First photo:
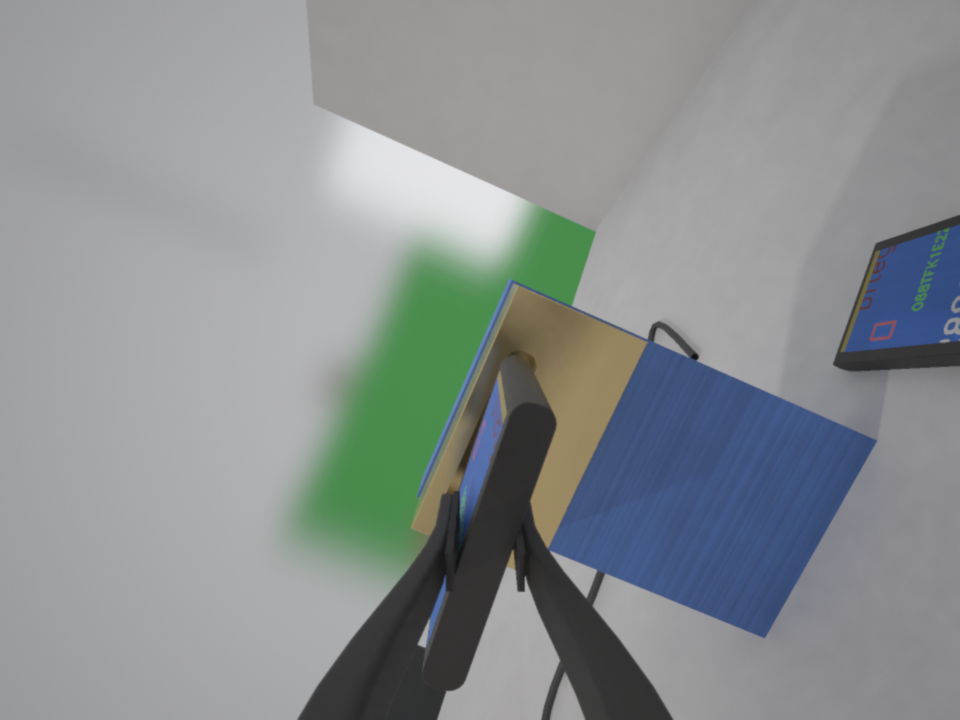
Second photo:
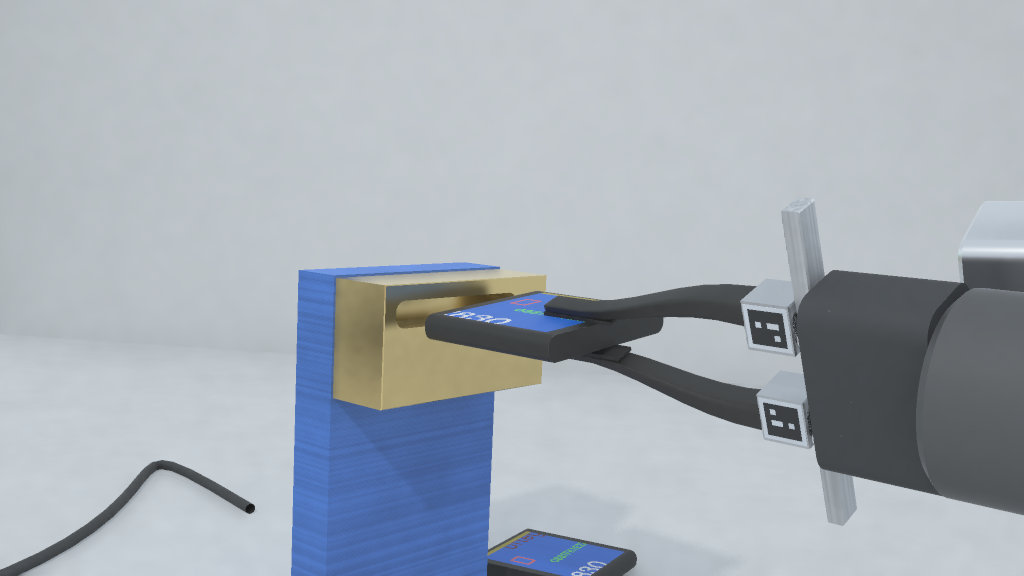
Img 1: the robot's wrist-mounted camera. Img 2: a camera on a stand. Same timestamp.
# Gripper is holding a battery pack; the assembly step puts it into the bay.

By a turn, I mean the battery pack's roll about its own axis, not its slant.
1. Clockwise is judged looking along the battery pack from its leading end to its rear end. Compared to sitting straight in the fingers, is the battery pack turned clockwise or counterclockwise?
Counterclockwise
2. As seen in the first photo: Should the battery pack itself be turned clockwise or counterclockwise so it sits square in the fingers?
Counterclockwise
